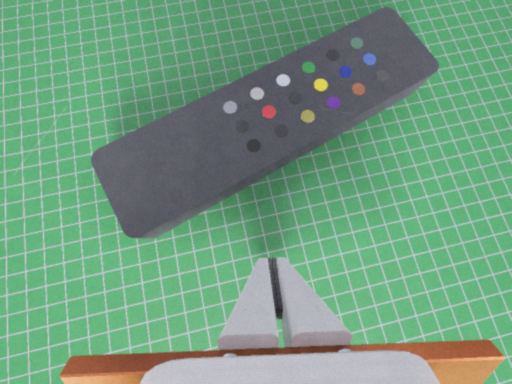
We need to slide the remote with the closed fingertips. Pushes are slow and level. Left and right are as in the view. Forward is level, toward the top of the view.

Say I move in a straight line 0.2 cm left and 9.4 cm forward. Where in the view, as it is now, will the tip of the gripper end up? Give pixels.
[265, 95]

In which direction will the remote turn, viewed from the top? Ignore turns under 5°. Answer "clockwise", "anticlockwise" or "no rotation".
clockwise

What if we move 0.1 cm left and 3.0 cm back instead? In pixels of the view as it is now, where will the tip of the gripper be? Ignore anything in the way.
[269, 327]
